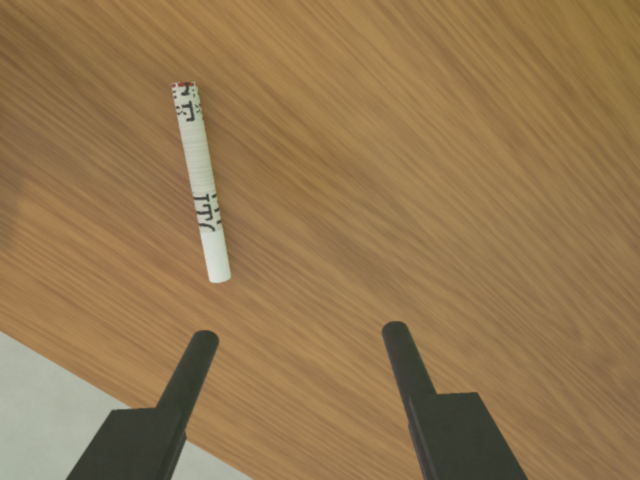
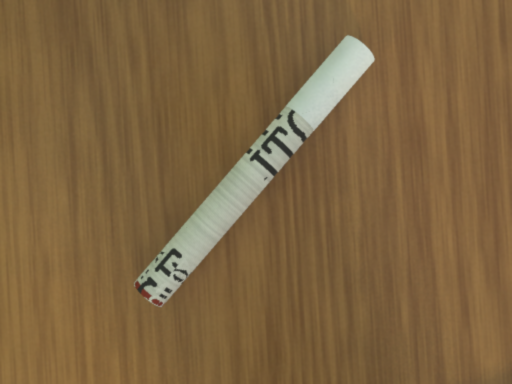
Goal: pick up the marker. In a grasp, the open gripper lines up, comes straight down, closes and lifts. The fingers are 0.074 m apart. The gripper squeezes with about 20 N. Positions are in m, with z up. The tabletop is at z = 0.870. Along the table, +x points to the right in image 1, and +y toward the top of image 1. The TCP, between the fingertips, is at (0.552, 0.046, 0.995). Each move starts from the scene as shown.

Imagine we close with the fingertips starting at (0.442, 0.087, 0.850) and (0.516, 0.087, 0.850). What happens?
A finger hits the table on the way in.

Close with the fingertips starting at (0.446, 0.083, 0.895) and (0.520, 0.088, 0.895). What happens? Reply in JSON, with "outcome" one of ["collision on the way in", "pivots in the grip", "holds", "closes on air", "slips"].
{"outcome": "closes on air"}

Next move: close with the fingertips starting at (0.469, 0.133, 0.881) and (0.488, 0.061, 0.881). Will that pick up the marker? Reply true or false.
false

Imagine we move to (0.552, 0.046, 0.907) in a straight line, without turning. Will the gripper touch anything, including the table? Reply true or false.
false

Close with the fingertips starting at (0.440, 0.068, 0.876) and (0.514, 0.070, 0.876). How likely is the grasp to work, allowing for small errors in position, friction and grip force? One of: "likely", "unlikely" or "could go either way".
likely

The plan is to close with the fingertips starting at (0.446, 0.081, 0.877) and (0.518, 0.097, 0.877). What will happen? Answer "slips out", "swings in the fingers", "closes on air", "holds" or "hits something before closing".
holds
